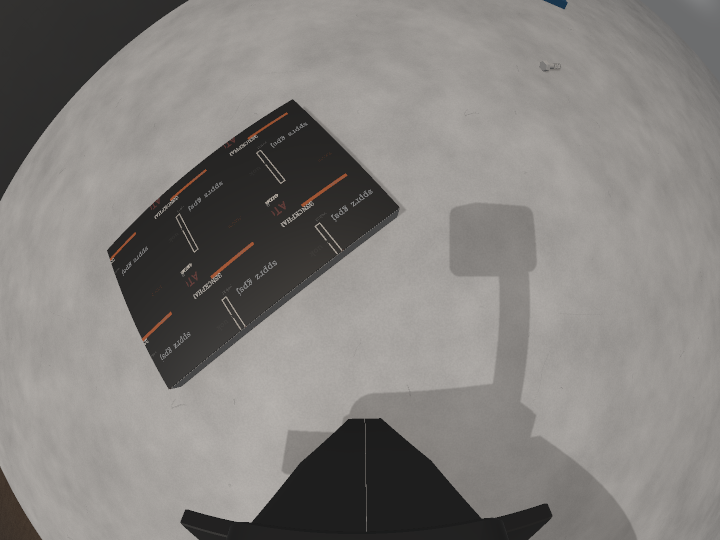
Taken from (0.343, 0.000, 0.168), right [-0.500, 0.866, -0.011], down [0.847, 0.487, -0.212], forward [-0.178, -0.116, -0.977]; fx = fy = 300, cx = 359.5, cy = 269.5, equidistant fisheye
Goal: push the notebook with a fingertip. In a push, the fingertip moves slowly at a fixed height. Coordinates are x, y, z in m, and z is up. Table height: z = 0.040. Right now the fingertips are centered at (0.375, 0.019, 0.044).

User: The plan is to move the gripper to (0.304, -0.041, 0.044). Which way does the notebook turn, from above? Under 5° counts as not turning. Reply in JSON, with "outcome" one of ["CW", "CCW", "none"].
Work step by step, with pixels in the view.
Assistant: The push goes from (364, 422) to (328, 211).
In the view, it goes mostly up.
The center of mass is at (228, 232).
The push's line passes right of the center of mass.
Pushing up, right of the center of mass, turns it counterclockwise.
Answer: {"outcome": "CCW"}

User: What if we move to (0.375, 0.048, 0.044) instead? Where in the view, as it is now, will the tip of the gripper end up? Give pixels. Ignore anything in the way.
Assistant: (423, 451)
